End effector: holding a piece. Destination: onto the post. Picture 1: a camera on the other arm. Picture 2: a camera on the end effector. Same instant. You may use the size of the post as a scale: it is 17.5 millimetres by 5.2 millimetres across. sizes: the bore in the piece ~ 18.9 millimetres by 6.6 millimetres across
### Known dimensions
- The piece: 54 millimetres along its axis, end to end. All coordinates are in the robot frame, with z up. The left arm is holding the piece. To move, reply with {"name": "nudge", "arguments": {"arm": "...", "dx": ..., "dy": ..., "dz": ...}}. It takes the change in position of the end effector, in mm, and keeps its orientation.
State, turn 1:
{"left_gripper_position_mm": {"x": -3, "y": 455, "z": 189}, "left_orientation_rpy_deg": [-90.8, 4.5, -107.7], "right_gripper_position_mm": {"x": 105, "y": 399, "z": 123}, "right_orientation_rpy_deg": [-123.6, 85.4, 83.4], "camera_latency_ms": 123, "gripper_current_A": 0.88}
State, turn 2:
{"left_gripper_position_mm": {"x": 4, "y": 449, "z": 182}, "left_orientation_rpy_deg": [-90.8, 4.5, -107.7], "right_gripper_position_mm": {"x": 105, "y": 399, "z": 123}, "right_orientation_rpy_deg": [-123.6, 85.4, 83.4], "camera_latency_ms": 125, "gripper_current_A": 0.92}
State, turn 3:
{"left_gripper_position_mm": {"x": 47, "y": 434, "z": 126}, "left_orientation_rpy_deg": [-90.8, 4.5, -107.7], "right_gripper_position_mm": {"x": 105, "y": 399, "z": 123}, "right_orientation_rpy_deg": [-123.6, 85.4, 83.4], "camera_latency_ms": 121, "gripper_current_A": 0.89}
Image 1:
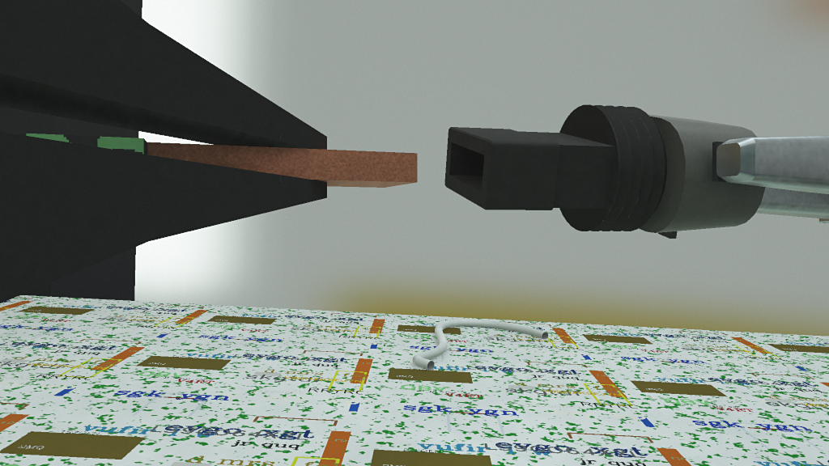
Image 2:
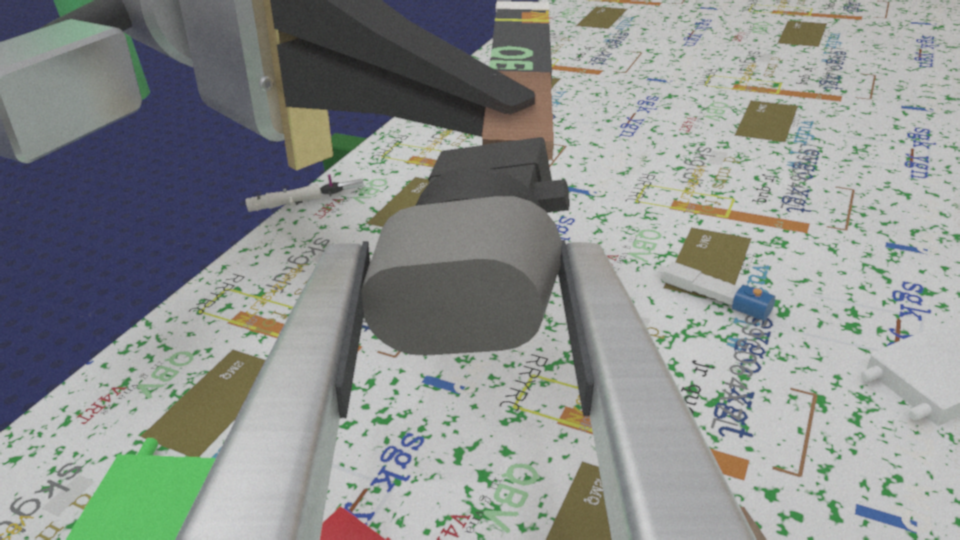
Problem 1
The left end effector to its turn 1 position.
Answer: {"name": "nudge", "arguments": {"arm": "left", "dx": -50, "dy": 21, "dz": 63}}
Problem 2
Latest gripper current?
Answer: 0.89 A
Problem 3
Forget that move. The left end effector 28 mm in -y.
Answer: {"name": "nudge", "arguments": {"arm": "left", "dx": 0, "dy": -28, "dz": 0}}
